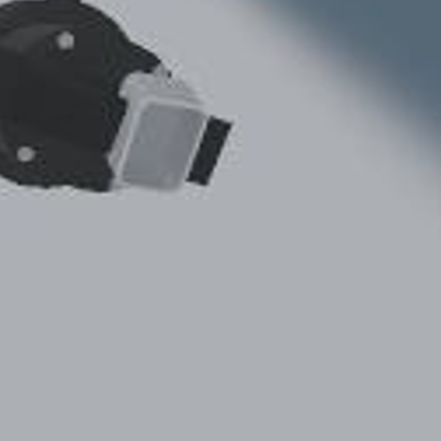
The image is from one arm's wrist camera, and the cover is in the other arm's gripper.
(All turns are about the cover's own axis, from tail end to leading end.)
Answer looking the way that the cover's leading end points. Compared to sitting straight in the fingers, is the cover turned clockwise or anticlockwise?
clockwise
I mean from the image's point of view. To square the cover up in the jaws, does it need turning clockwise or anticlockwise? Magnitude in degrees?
clockwise, 8°
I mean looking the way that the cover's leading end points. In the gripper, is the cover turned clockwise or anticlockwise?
clockwise
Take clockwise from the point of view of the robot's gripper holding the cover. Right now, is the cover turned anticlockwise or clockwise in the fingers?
clockwise
